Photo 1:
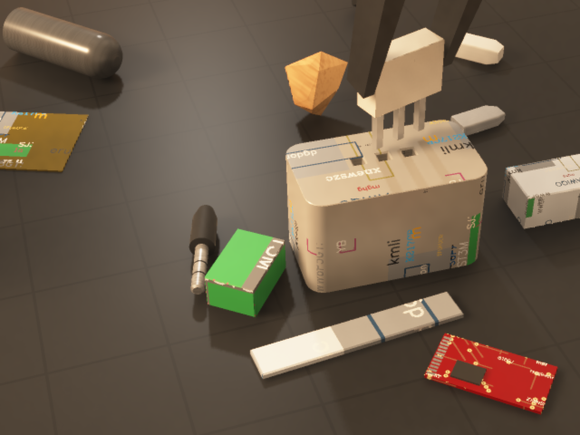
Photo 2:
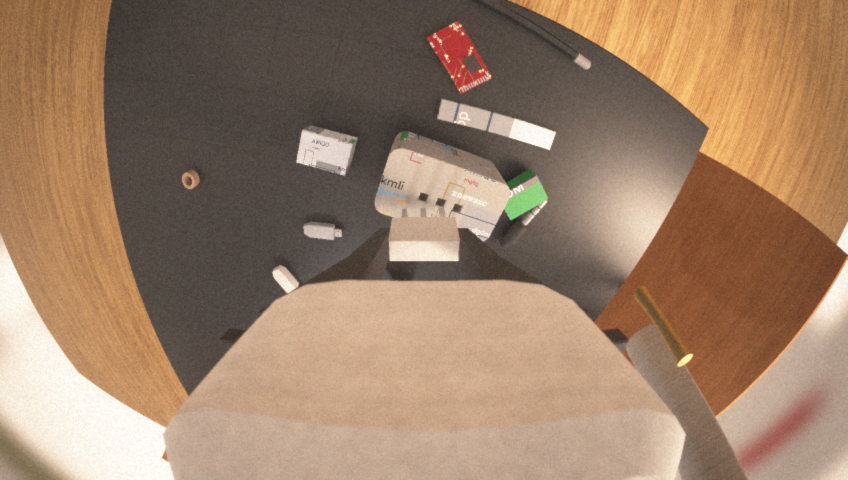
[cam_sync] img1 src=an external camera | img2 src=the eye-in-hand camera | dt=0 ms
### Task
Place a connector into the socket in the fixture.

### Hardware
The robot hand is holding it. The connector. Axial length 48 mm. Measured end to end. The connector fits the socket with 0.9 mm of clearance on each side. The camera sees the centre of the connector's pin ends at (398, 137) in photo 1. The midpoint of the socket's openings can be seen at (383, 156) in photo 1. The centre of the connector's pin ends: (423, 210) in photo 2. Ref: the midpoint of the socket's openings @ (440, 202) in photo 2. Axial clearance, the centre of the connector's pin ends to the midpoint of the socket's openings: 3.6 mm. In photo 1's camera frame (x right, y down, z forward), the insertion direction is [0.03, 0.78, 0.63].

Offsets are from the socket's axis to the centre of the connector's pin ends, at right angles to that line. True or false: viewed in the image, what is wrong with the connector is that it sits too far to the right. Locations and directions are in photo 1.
True

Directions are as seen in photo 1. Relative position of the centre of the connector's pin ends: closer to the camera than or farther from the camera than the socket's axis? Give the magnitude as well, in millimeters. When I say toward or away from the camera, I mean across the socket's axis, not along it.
farther, 10 mm

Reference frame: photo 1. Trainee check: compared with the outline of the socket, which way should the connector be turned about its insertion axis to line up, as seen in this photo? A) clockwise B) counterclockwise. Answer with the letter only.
A

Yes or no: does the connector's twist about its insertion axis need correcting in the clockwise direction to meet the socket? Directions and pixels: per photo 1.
Yes

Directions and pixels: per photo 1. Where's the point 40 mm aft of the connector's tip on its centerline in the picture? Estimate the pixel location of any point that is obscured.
(400, 61)

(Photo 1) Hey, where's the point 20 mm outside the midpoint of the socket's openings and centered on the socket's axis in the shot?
(384, 119)

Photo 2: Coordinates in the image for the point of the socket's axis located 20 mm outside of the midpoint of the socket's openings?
(442, 216)

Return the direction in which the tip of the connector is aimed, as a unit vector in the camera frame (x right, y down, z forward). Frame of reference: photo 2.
[-0.01, -0.53, 0.85]

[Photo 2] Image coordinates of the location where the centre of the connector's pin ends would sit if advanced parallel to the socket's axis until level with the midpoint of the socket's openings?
(423, 208)

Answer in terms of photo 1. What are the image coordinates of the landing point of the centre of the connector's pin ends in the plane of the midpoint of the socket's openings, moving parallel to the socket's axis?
(397, 143)

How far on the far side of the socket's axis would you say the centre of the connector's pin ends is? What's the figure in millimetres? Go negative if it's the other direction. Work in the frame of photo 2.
+3

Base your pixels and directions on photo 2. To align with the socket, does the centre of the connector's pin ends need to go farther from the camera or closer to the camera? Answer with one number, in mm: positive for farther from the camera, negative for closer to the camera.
-3

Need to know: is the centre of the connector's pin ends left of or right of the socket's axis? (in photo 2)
left
